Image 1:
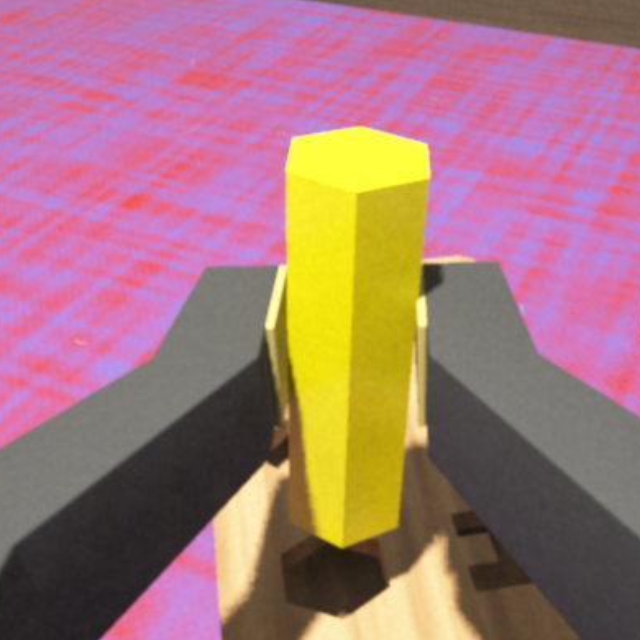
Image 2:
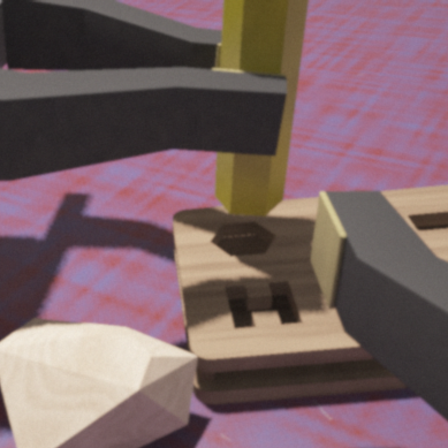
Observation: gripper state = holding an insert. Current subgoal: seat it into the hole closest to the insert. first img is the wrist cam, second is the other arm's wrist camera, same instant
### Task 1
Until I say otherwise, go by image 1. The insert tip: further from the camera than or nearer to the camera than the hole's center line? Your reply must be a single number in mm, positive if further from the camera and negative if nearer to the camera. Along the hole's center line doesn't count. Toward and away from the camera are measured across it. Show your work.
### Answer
Image 1: tip at (344, 502), hole at (334, 570)
Image 2: tip at (248, 198), hole at (243, 238)
Let g be the gap along the axis, d the offset away from image 1's camera, and s the offset to the right in image 1
s ≈ 2.0 mm
In image 1 it looks 9.5 mm out along the axis: 0.62 g + 0.79 d - 0.01 s = 9.5
In image 2 it looks 10.4 mm out along the axis: 0.82 g + 0.03 d - 0.57 s = 10.4
Solving: g = 14.0 mm, d = 1.0 mm
Answer: 1.0
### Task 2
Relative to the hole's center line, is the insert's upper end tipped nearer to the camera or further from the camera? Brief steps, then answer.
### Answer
Tip at (344, 502)
50 mm back along its center line: (357, 181)
If it were straight, that would be at (333, 193)
The difference has a component of 11.4 px further from the camera
At about 4.33 px/mm, that's 11.4 / 4.33 = 2.6 mm
Its upper end leans asin(2.6 / 50) = 3° that way, so its tip points nearer to the camera
Answer: further
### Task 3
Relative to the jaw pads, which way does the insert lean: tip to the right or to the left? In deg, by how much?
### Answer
left, 4°
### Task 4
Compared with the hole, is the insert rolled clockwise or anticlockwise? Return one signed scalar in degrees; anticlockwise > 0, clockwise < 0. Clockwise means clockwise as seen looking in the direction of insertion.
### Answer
-11
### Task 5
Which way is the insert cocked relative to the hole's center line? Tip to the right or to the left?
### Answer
left
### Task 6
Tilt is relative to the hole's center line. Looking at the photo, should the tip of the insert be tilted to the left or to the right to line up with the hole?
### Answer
To the right.
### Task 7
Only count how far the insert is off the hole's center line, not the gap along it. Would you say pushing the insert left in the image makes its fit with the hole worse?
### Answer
No
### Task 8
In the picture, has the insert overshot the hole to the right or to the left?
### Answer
It has overshot to the right.
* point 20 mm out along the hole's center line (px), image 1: (329, 480)
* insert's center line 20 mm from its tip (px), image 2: (254, 128)
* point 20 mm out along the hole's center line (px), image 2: (243, 173)
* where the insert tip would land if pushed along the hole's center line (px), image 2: (247, 242)
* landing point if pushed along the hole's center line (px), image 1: (346, 563)
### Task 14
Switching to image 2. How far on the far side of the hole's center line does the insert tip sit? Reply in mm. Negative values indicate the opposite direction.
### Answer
-1.9
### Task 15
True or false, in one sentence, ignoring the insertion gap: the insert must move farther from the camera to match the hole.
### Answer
True, it must move farther from the camera.
